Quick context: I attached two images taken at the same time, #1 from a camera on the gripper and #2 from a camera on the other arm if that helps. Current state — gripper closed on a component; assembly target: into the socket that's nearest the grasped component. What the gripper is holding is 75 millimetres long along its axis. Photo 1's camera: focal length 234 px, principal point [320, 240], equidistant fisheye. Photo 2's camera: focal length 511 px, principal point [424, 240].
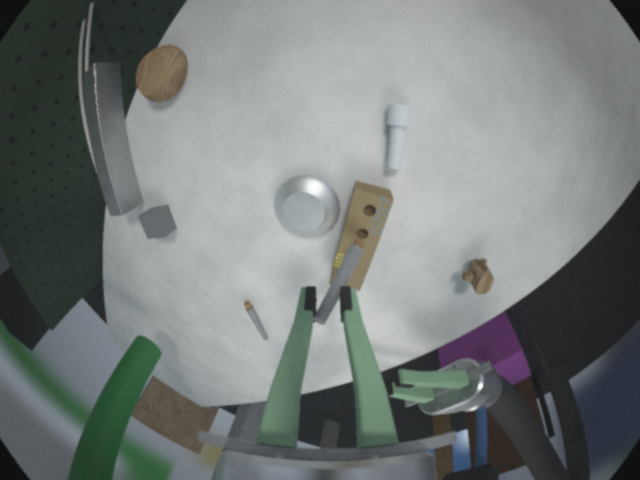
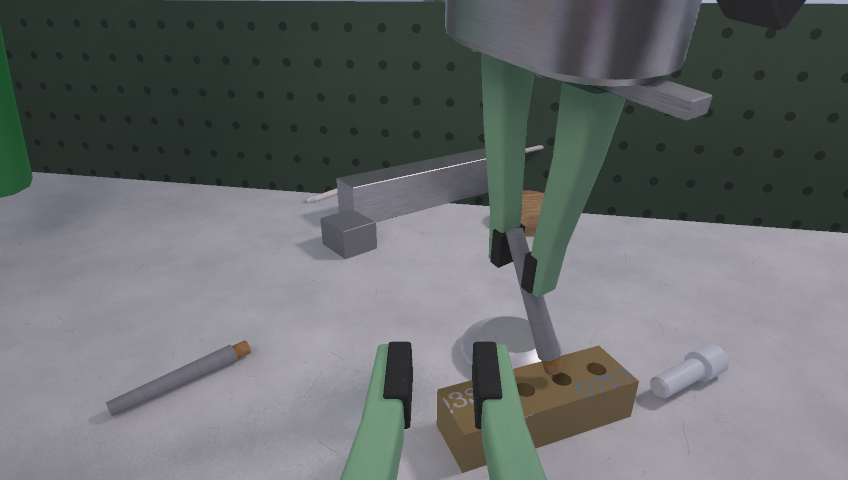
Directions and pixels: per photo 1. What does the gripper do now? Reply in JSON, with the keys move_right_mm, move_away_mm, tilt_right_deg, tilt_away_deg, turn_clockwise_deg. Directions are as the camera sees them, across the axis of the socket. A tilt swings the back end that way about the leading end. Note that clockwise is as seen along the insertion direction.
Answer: {"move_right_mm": 2.0, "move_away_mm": -4.7, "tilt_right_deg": 17, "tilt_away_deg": -11, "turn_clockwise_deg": 0}
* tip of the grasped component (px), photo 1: [359, 242]
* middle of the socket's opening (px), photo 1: [362, 233]
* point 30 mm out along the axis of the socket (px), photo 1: [361, 254]
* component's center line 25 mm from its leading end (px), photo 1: [348, 264]
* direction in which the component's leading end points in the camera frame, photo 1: [0.43, -0.62, 0.66]
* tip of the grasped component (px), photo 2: [553, 369]
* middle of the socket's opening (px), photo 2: [561, 378]
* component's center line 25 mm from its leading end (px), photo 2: [541, 326]
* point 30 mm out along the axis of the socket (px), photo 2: [569, 329]
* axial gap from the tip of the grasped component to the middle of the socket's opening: 6.6 mm
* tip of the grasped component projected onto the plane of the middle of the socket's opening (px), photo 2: [552, 380]
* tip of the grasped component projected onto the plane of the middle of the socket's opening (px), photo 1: [359, 238]
